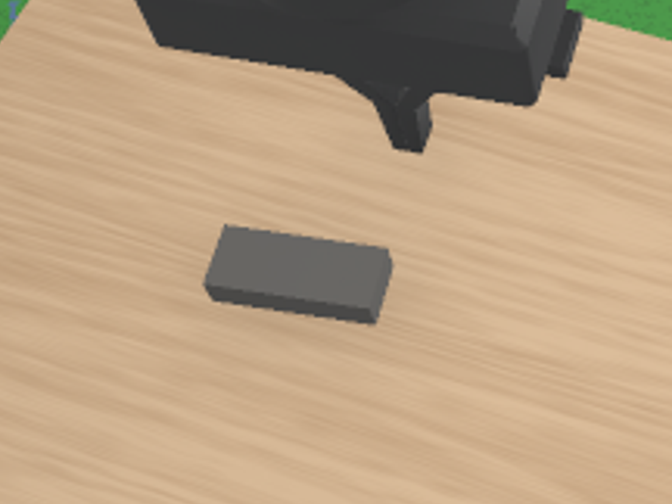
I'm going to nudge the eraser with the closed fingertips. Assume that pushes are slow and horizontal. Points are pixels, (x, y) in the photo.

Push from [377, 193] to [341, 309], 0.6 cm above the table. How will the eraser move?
It slides, and turns clockwise by about 45° (seen from above).
